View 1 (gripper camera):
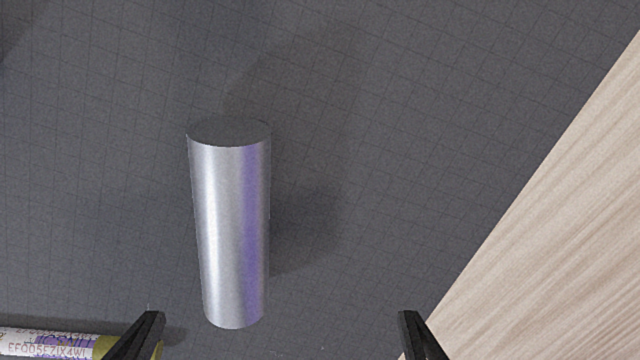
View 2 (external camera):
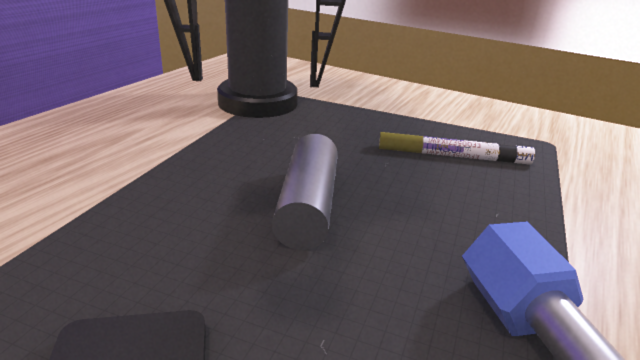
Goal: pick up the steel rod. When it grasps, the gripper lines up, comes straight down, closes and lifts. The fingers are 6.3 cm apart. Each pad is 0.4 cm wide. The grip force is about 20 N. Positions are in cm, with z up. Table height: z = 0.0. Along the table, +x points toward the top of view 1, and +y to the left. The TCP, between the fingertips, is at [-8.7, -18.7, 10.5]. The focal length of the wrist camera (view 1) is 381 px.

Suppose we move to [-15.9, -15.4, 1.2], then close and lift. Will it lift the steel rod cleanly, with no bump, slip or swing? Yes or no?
No

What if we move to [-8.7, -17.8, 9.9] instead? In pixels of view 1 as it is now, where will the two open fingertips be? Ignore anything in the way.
[141, 299] and [361, 299]

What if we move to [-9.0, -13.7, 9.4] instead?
[12, 296] and [222, 296]
